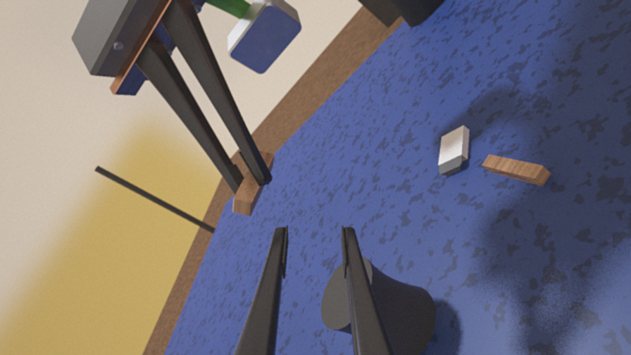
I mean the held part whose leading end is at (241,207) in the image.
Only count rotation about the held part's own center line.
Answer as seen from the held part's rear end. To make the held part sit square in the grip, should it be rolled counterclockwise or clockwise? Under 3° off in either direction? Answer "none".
counterclockwise
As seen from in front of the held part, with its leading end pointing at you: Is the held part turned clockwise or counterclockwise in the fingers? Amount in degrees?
counterclockwise, 31.4°
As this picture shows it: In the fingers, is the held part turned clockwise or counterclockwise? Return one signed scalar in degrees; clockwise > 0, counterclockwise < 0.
-31.4
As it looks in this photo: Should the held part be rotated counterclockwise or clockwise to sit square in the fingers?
clockwise
